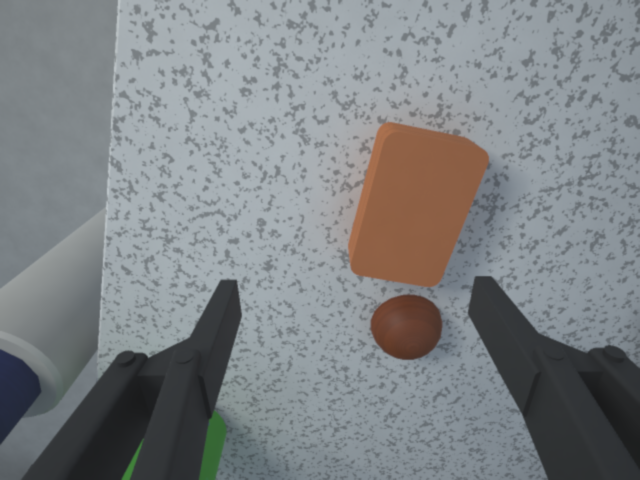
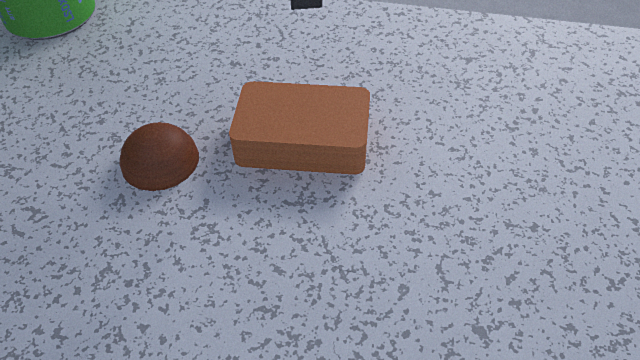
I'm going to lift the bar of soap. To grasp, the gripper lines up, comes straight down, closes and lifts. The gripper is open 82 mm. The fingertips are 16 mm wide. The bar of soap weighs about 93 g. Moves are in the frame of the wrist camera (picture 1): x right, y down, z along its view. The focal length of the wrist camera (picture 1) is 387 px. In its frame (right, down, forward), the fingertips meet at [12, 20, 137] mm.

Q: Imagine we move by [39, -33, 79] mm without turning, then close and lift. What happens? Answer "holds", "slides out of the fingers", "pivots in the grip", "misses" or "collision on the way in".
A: holds
